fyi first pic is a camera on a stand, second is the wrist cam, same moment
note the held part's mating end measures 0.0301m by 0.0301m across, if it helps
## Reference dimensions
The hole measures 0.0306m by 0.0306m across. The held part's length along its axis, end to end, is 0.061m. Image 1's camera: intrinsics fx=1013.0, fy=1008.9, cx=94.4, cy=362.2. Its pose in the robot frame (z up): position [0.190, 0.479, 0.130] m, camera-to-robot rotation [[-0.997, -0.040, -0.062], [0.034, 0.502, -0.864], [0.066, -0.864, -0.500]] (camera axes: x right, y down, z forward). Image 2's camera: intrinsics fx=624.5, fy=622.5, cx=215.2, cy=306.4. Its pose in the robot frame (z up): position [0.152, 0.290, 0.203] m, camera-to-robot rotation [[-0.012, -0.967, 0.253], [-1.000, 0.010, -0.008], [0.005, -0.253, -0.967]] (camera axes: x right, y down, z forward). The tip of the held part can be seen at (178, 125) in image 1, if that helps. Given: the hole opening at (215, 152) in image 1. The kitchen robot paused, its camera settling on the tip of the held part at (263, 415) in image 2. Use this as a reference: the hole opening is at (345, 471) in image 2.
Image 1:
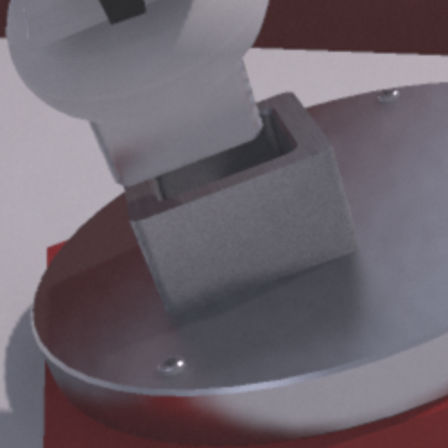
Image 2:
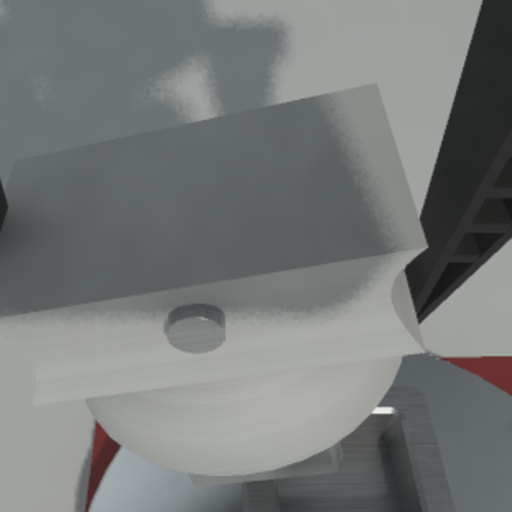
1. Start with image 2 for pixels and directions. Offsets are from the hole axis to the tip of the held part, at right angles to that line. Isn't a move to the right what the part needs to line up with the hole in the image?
Yes
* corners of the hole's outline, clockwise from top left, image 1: (146, 154), (268, 107), (295, 149), (157, 201)
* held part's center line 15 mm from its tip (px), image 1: (155, 62)
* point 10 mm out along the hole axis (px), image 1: (201, 111)
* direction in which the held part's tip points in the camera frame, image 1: [0.35, 0.65, 0.67]
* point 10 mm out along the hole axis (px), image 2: (353, 450)
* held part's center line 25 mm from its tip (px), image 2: (237, 346)
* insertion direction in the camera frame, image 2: [0.00, 0.64, 0.77]
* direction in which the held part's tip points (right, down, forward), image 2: [0.24, 0.63, 0.74]
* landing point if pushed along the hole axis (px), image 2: (259, 449)
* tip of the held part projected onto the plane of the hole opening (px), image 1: (202, 191)
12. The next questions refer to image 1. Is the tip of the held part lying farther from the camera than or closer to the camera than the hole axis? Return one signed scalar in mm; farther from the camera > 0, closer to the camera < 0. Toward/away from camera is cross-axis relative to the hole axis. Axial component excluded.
-19.0
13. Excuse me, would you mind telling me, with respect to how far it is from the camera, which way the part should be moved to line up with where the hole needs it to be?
Farther from the camera
